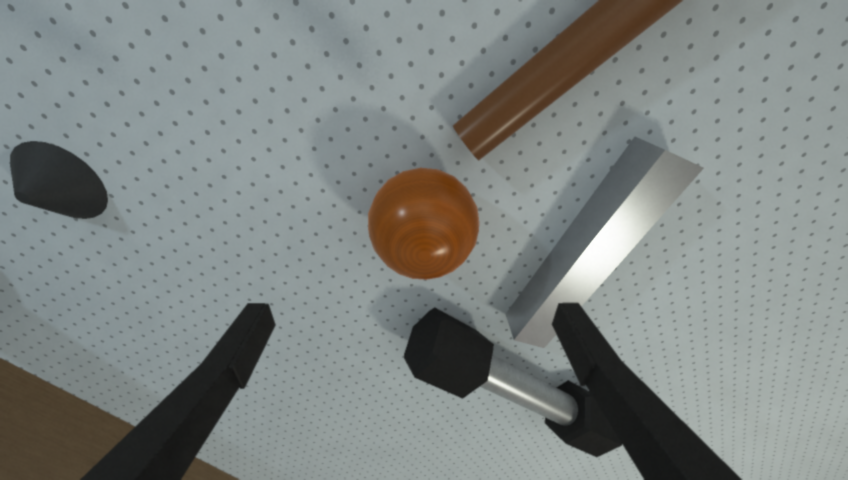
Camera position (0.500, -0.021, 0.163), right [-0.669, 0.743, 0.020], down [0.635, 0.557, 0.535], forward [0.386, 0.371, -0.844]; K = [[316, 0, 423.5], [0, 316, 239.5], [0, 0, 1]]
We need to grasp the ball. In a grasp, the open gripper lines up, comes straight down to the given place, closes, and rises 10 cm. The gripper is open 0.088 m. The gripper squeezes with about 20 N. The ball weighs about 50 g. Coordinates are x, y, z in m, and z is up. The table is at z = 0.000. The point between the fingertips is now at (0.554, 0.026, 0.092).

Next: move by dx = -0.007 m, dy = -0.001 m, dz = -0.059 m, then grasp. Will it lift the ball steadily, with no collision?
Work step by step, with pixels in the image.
Open fingertips: (328, 211) and (518, 212)
Their height above the table: 0.033 m
Way in: clear.
The fingers overlap it by 0.021 m from their tips.
Width at the pads: 0.050 m
Once gripped, the pads press on it about 15° from head-on.
Weight: about 50 g
Center of mass: (423, 224), 0.010 m horizontally from the middle of where it's gripped
The pads can hold that.
Answer: Yes.

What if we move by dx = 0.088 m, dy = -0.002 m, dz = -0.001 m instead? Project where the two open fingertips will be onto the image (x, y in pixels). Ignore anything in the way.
(166, 423) and (378, 421)

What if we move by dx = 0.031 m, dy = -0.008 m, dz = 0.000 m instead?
(205, 351) and (466, 350)

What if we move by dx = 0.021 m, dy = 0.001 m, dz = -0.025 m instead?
(273, 298) and (491, 297)

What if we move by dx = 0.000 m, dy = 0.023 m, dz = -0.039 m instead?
(355, 274) and (553, 274)

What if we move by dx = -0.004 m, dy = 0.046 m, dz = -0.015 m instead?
(398, 336) and (615, 335)

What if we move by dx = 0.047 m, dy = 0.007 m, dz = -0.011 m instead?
(242, 367) and (459, 365)

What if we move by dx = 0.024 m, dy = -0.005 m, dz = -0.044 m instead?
(274, 266) and (468, 266)

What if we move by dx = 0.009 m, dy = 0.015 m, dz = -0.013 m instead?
(310, 319) and (543, 319)
